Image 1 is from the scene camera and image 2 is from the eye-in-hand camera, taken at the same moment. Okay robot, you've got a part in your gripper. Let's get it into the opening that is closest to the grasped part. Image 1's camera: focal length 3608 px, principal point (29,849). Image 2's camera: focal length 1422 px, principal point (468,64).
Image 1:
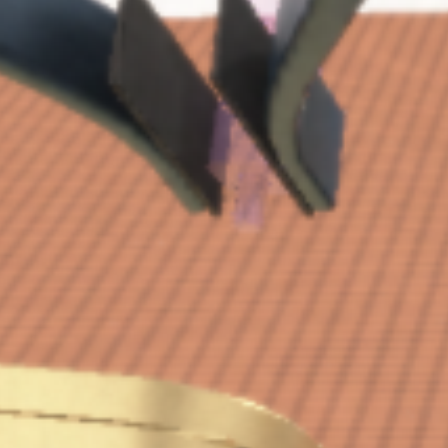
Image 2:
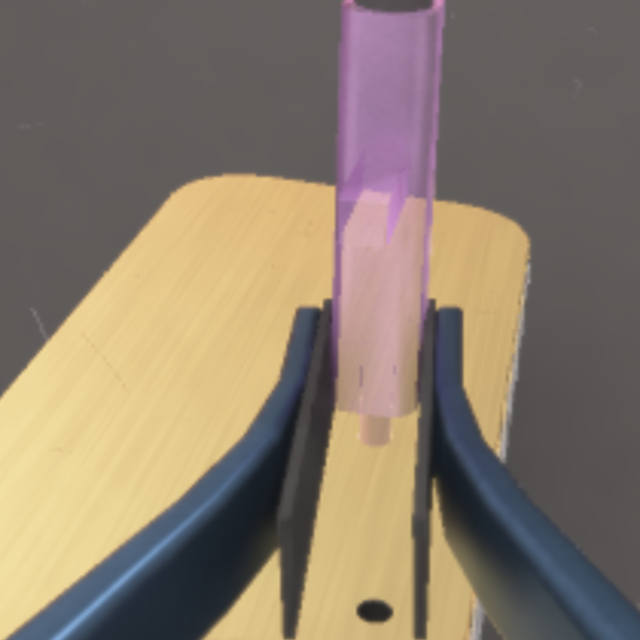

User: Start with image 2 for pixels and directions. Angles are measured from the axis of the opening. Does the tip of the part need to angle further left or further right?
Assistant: Further left
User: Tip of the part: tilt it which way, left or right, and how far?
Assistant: 3° to the left
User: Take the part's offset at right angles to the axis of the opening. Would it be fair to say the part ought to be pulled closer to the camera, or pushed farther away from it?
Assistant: pushed
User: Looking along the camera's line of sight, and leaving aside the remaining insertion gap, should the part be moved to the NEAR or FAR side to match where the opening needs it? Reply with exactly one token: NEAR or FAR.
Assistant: FAR
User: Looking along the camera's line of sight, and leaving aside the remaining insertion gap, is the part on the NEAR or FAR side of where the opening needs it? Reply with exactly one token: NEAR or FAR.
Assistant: NEAR
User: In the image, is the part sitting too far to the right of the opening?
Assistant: No
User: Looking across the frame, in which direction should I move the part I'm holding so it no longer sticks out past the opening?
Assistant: To the right.
